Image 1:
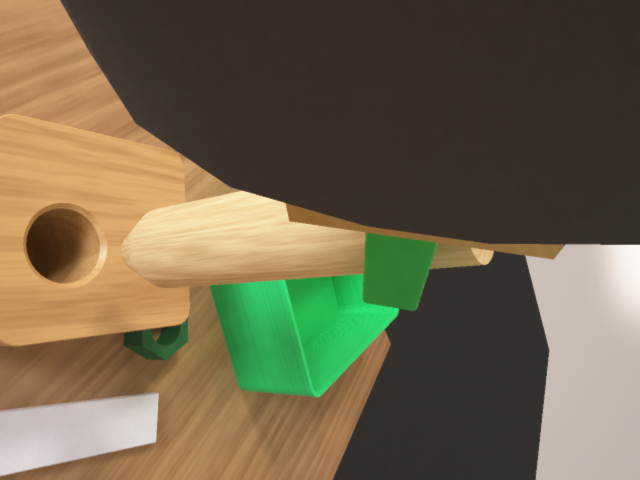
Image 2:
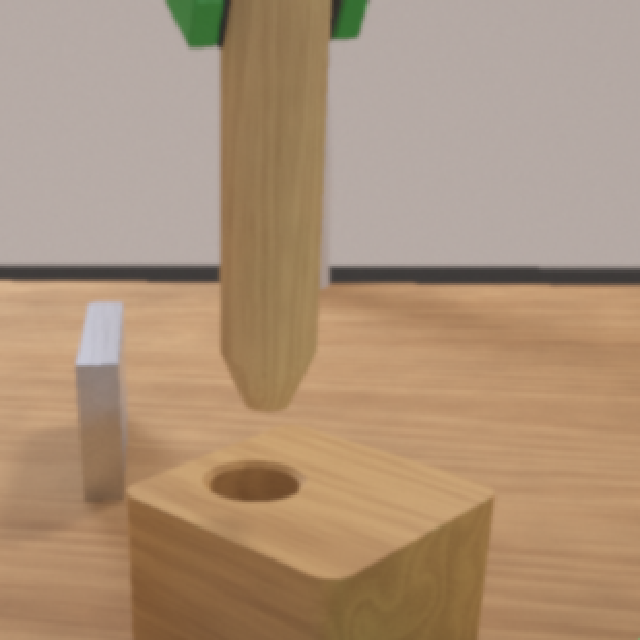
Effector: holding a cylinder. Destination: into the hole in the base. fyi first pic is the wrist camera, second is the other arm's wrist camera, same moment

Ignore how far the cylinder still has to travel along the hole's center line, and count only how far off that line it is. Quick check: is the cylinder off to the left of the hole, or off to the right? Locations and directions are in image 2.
It's off to the right.

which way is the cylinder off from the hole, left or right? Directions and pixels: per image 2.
right

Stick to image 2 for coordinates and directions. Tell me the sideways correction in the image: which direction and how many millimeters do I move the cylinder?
Left, 3.6 mm

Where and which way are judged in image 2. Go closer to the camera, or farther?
Farther.

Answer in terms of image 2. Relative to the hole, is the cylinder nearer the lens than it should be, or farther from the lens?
Nearer
